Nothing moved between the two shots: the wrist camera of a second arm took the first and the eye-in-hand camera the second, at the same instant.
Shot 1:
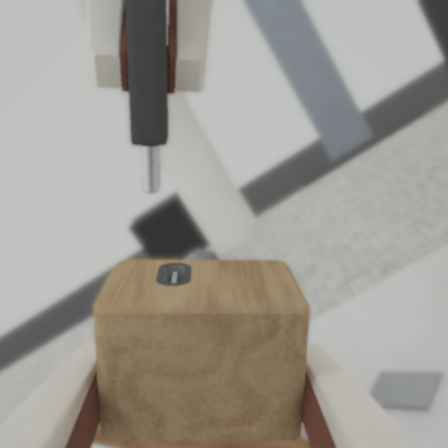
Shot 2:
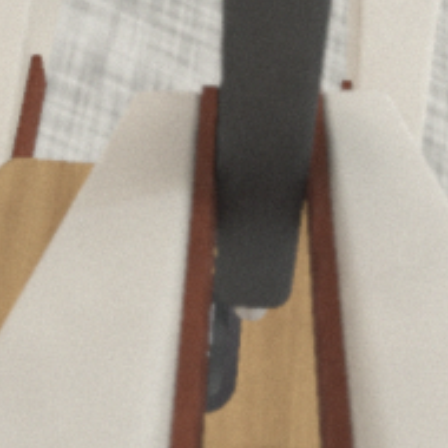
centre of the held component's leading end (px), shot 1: x=151, y=188
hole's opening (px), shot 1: x=174, y=273
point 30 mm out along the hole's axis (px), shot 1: x=171, y=79
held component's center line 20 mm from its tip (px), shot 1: x=148, y=48
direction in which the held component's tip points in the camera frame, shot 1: [-0.01, 0.96, 0.30]
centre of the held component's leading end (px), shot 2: x=252, y=265
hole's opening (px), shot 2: x=205, y=341
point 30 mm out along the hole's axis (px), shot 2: x=208, y=174
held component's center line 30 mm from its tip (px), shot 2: x=269, y=52
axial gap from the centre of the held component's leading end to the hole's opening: 14.1 mm
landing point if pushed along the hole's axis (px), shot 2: x=246, y=334
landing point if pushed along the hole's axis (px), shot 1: x=154, y=275
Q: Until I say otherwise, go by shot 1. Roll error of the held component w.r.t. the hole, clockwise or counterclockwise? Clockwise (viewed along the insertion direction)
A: counterclockwise
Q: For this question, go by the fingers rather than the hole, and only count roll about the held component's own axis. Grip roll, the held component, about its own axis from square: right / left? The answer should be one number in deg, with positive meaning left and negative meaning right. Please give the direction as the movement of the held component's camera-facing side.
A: 2
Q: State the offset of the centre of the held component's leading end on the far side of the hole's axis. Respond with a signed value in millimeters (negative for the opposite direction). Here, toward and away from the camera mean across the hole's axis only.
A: -0.6
